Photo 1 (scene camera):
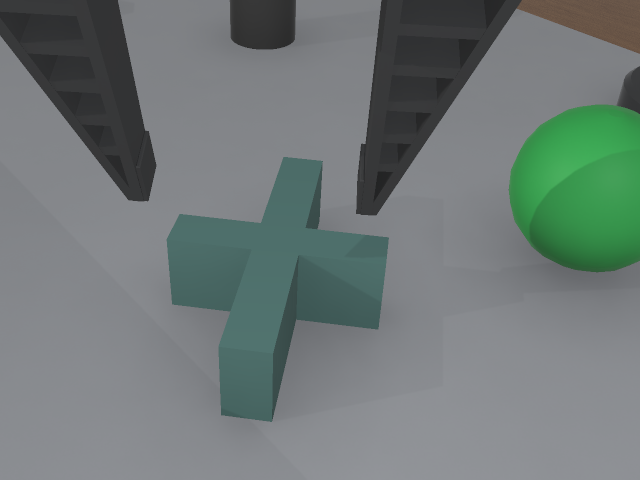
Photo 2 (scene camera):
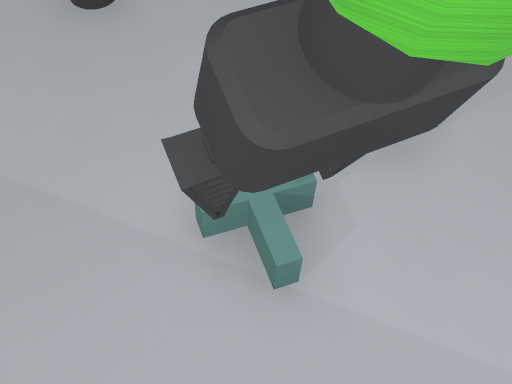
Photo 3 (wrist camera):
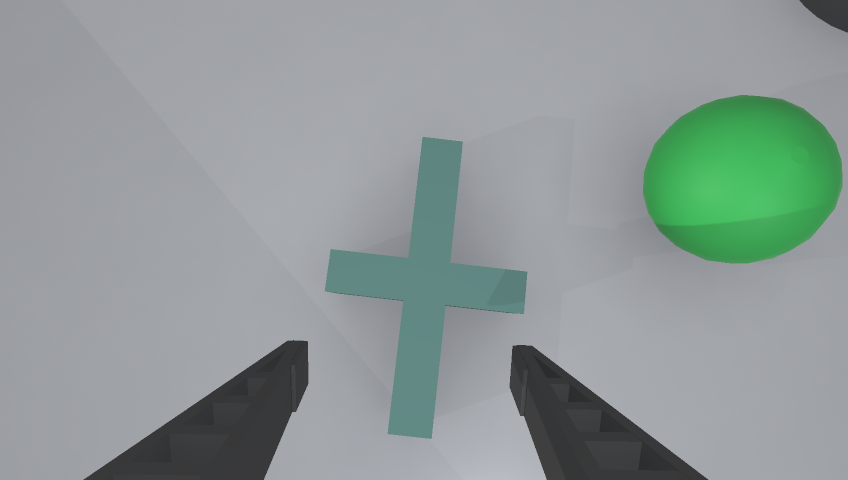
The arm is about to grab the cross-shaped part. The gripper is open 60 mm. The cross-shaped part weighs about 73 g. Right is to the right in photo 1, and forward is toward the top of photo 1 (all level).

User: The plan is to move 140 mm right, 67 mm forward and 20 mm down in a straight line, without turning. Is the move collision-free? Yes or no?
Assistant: No
